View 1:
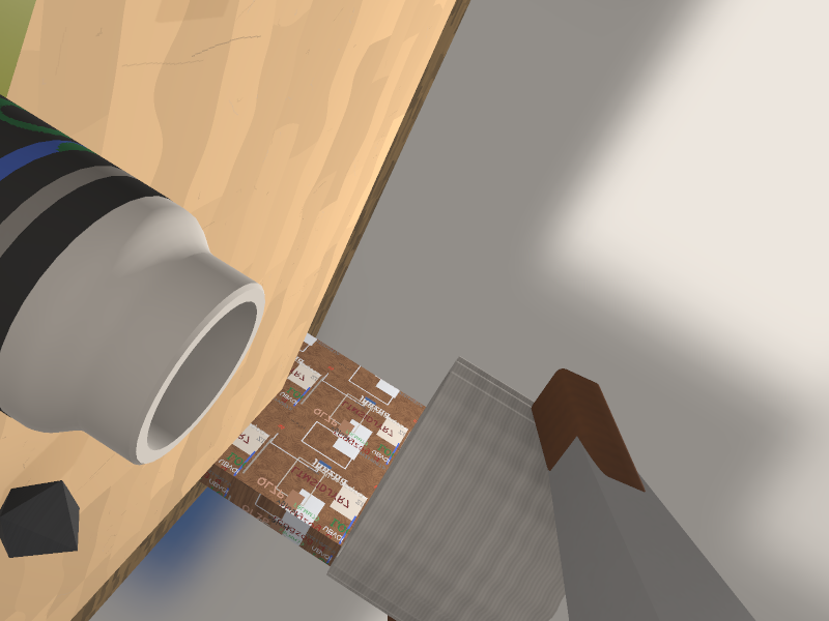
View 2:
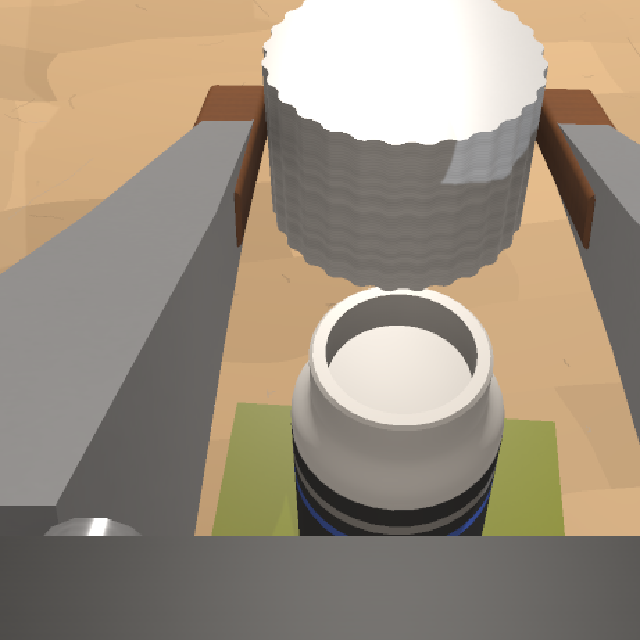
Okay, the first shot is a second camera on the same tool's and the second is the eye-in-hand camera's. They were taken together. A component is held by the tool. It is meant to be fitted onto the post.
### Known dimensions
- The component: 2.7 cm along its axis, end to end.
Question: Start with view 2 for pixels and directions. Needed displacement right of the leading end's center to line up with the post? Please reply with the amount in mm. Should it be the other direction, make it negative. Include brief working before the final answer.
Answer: Leading end at x=397, y=199, post at x=401, y=350
Gap along the axis ≈ 32.2 mm
Pushed straight on, it lands at x=390, y=328
Its miss has a component of 12.0 px left
Scale that way ≈ 5.53 px/mm
Offset = 12.0 / 5.53 = 2.2 mm
Answer: +2.2

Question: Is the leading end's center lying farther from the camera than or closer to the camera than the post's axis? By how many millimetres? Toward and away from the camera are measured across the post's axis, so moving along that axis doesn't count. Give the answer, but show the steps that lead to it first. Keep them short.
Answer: View 2: leading end at x=397, y=199, post at x=401, y=350
View 1: leading end at x=394, y=461, post at x=205, y=375
Let g be the gap along the axis, d the offset away from view 2's camera, and s the offset to the right in view 2
s ≈ -2.2 mm
In view 2 it looks 23.9 mm out along the axis: 0.62 g + 0.78 d + 0.01 s = 23.9
In view 1 it looks 31.9 mm out along the axis: 0.97 g + 0.22 d + 0.14 s = 31.9
Solving: g = 32.0 mm, d = 5.2 mm
Answer: 5.2 mm farther

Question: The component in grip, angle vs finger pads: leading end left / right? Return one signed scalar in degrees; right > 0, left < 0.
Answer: 0

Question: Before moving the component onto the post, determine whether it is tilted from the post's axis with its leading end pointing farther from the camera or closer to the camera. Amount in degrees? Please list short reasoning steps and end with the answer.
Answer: If it were straight, the component would be seen about 47° from end-on
It's seen about 47° from end-on
Its tail end leans 47 - 47 = 0°
Answer: 0°
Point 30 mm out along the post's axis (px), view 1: x=367, y=478
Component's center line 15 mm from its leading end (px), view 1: x=476, y=512
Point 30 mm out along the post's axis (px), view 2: x=409, y=231
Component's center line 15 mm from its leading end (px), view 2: x=401, y=124
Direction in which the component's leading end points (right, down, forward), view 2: [-0.02, 0.70, 0.71]
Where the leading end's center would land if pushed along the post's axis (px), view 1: x=226, y=354

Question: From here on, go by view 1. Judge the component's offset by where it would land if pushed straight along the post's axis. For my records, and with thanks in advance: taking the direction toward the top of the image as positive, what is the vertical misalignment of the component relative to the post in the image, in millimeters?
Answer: +4.4 mm

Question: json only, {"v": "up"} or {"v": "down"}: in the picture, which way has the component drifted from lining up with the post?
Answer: {"v": "up"}
